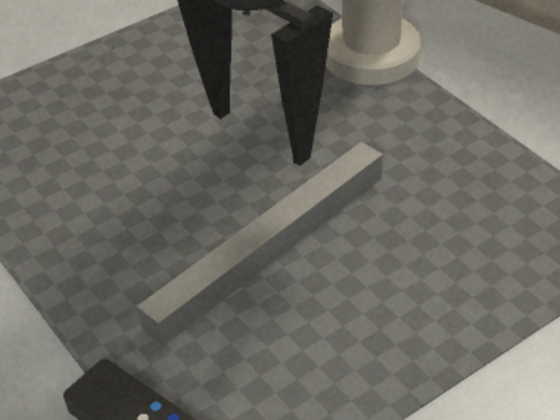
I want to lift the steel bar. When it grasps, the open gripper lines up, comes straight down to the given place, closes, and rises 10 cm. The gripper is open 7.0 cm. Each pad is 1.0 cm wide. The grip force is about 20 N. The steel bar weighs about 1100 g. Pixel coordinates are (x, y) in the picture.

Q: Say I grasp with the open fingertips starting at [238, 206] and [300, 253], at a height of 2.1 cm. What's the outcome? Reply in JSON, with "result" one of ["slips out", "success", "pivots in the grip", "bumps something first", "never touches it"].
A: {"result": "success"}
